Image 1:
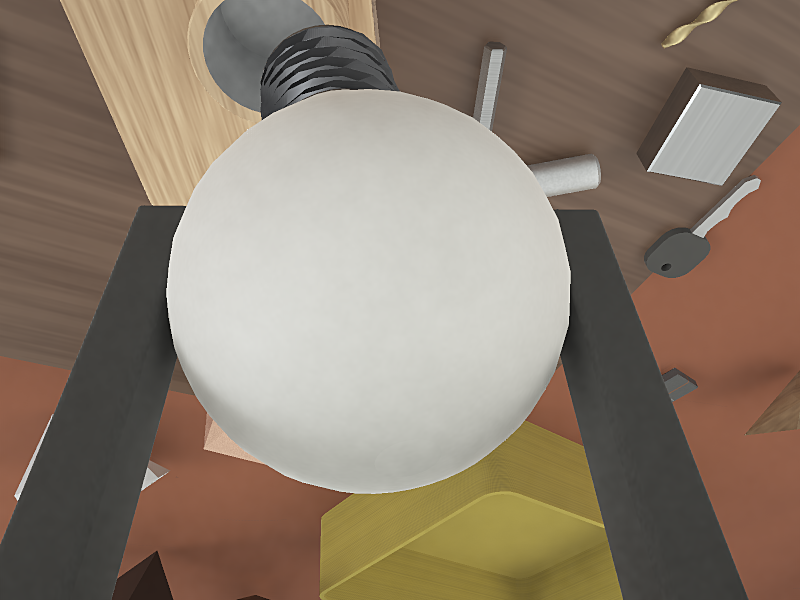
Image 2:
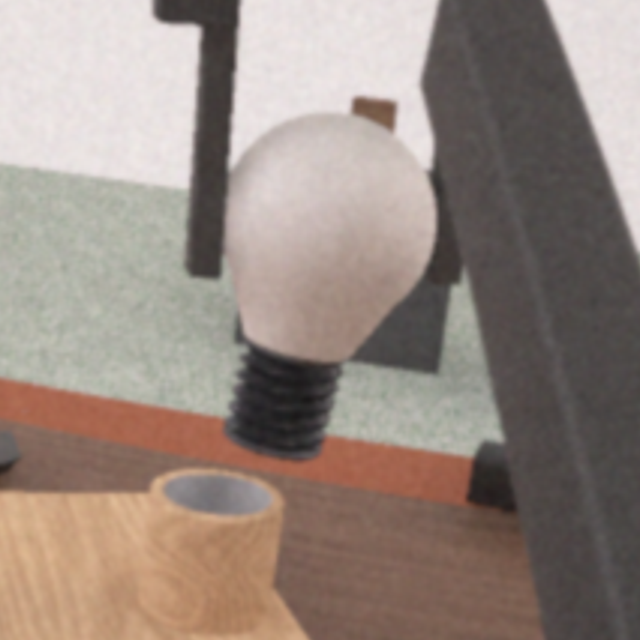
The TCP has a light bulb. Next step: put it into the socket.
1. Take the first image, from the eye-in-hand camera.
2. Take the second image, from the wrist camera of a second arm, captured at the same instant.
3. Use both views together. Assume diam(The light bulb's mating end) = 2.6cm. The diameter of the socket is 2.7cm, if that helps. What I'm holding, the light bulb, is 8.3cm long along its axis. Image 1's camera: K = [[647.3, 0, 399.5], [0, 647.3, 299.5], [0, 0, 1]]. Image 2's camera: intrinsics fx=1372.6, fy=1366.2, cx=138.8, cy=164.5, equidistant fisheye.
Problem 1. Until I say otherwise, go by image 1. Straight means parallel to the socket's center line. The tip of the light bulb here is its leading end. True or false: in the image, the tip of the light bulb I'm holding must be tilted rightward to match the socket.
True
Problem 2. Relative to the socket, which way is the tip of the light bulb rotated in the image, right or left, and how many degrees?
Left, 7 degrees
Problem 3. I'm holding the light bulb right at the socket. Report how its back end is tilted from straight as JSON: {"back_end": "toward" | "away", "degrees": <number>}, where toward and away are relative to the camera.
{"back_end": "toward", "degrees": 2}
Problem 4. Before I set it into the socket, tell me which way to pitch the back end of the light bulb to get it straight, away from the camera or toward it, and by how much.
Away from the camera by 2°
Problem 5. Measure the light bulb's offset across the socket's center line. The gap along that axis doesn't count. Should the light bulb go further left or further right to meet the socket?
left
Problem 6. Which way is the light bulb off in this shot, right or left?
It's off to the right.
